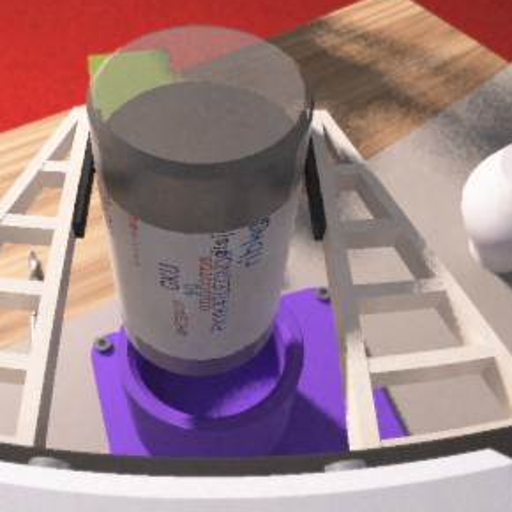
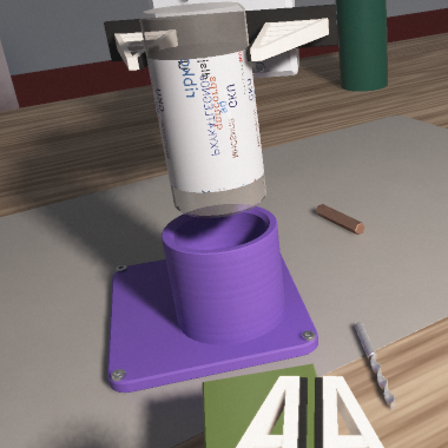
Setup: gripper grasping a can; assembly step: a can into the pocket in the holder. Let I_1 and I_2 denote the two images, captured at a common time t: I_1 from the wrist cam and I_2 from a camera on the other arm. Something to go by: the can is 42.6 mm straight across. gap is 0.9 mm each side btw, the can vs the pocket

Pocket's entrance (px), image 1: (210, 347)
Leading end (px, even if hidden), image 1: (198, 310)
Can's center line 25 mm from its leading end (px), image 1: (198, 263)
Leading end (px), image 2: (221, 201)
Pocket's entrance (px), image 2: (219, 226)
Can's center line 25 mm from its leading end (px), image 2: (213, 149)
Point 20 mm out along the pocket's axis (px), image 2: (214, 187)
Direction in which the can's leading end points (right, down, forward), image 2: [0.07, 0.90, 0.44]
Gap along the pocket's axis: 15 mm
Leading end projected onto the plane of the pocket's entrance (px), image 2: (225, 230)
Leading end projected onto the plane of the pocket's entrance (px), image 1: (198, 335)
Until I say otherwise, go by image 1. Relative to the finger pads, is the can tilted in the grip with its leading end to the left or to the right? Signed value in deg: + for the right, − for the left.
0
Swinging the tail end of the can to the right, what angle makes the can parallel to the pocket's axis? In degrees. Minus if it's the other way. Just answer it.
-1
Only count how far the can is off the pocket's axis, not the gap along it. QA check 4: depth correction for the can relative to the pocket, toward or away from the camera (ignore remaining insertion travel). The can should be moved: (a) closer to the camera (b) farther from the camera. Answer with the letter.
a
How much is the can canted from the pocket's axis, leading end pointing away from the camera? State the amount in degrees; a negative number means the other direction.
1
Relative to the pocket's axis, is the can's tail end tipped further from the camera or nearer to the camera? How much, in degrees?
Nearer, 1 degree
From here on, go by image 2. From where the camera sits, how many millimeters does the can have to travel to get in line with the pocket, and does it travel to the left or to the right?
2 mm, to the left
